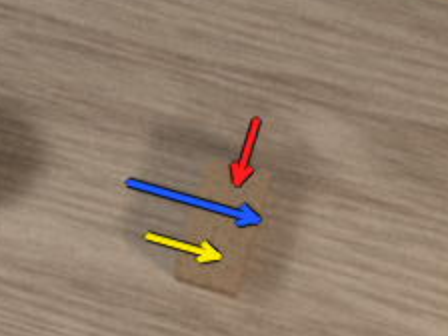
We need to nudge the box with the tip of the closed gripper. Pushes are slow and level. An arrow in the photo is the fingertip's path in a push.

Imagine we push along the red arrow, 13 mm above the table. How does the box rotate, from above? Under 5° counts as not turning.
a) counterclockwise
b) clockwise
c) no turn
c
